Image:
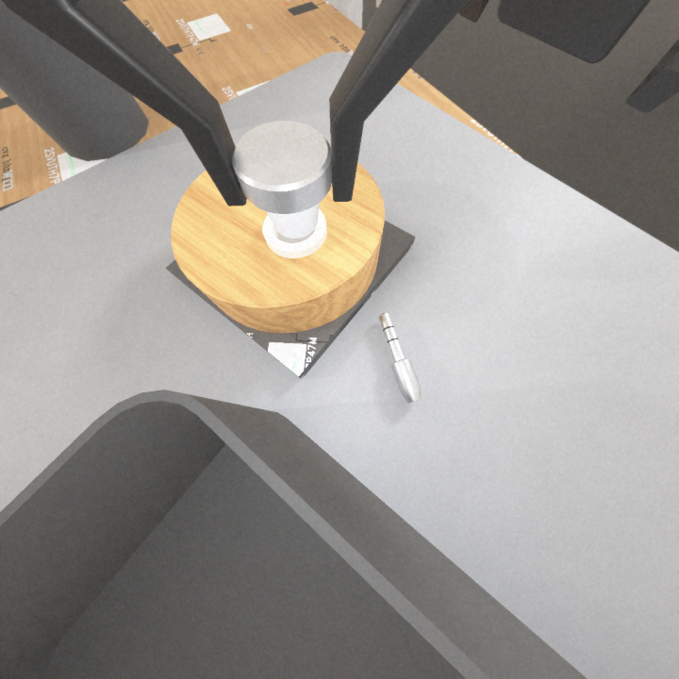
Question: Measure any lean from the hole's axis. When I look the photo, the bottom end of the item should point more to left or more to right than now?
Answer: right
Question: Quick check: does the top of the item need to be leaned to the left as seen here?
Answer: Yes.
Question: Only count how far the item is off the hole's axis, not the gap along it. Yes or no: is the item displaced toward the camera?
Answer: Yes
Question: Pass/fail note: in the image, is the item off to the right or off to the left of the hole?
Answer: Off to the right
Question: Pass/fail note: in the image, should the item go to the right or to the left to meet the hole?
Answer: To the left
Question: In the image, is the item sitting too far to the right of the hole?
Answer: Yes
